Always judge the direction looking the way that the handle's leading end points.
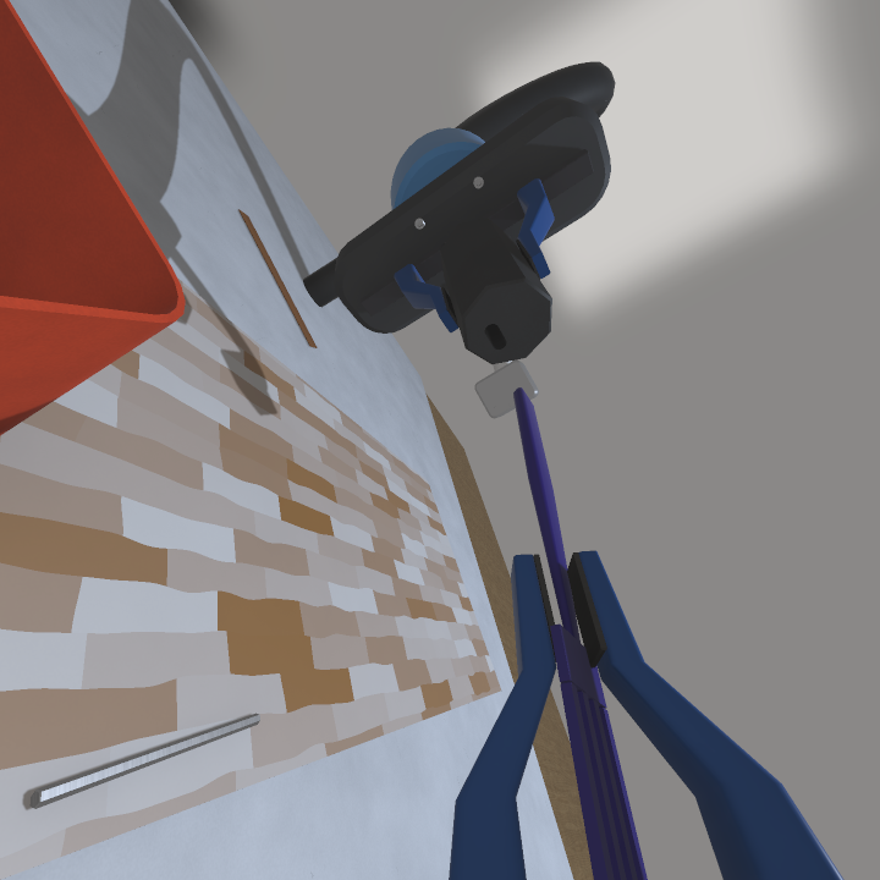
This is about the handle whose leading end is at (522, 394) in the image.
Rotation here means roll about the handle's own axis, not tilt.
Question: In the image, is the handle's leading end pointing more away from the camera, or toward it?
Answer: away
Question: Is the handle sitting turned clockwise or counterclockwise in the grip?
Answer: counterclockwise
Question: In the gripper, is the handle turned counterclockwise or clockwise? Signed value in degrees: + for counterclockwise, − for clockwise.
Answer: 31.9
